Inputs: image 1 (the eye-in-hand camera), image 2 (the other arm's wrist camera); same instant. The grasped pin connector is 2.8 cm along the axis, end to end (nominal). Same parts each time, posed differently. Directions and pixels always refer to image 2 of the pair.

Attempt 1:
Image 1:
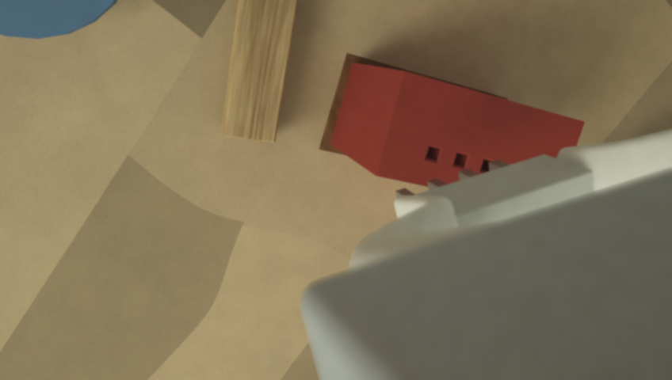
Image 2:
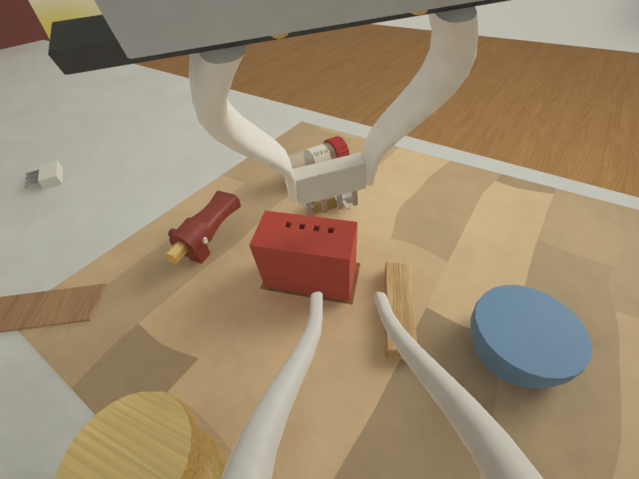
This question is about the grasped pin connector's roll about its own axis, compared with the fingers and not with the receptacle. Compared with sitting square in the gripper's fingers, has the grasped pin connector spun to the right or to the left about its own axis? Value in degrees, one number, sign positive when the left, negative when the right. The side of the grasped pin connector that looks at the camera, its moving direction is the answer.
0
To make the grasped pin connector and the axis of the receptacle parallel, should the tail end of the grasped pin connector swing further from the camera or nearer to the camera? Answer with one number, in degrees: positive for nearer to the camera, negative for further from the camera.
1
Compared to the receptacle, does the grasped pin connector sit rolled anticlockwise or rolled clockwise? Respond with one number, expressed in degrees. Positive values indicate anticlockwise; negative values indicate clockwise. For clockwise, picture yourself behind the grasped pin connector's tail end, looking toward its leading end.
27
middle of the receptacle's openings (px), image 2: x=308, y=227
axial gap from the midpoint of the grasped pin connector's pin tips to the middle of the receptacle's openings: 12 mm

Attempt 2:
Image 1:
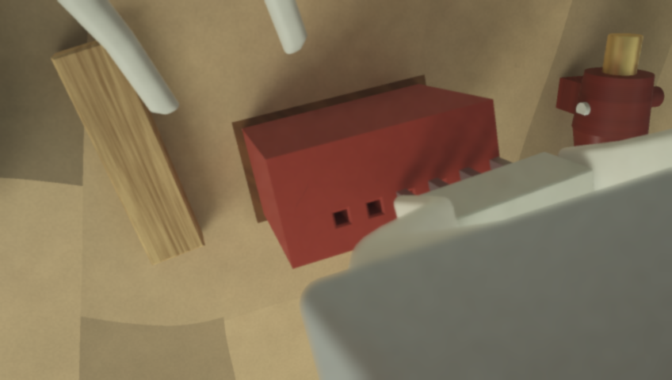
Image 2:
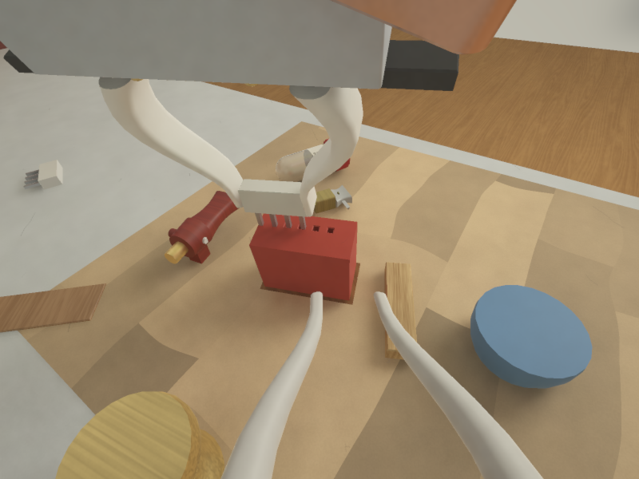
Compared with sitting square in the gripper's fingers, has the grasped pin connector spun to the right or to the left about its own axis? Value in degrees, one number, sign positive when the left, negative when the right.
-2
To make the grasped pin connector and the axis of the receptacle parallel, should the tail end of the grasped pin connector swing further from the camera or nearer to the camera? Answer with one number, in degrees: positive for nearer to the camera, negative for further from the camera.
3
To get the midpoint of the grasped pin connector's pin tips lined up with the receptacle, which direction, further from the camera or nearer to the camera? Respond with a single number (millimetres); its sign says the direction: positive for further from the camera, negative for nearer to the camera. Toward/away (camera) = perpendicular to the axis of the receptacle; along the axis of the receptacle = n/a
-4
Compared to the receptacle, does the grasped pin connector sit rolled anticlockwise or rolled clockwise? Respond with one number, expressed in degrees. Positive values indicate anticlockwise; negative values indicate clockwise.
2
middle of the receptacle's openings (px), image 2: x=308, y=227
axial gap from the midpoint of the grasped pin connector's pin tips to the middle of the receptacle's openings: 1 mm

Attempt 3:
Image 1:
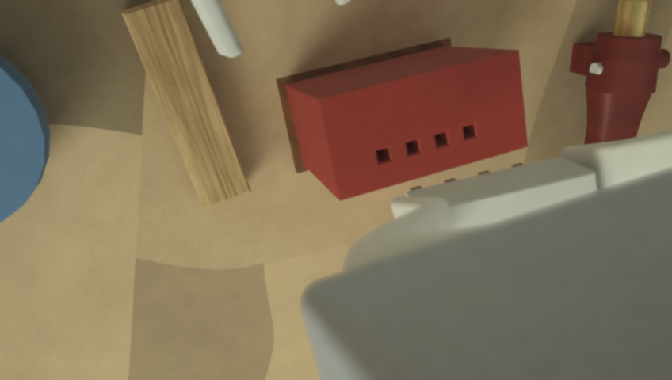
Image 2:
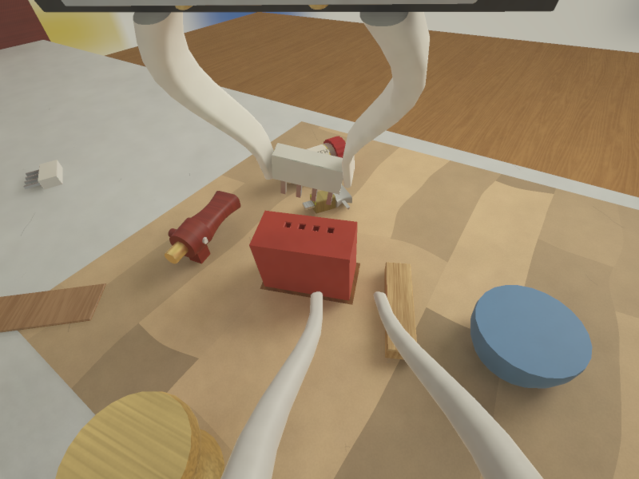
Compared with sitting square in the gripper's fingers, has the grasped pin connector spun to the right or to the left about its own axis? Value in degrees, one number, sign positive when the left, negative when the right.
0
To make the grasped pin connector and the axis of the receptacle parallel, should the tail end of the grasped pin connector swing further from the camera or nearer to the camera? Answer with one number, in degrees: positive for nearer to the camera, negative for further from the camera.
-7
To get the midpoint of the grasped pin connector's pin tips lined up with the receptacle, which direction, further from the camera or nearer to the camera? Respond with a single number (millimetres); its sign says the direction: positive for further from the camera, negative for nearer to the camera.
-6
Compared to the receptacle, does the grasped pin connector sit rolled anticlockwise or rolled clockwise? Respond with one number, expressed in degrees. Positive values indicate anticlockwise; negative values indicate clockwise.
0
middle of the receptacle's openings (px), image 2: x=308, y=227
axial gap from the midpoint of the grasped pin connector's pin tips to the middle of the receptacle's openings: 16 mm
